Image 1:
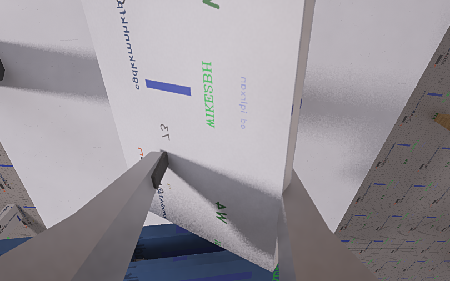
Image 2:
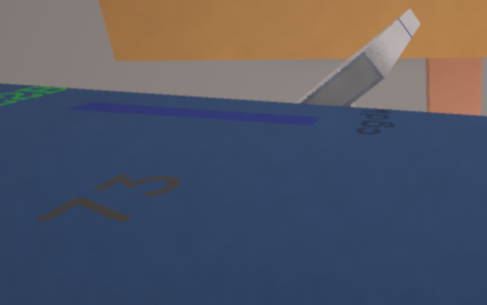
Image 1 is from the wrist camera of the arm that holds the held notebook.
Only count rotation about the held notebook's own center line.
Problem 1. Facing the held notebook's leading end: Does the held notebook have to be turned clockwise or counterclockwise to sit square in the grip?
clockwise
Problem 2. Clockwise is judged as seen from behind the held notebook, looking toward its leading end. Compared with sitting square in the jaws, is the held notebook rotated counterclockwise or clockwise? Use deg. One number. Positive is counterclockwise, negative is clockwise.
-28
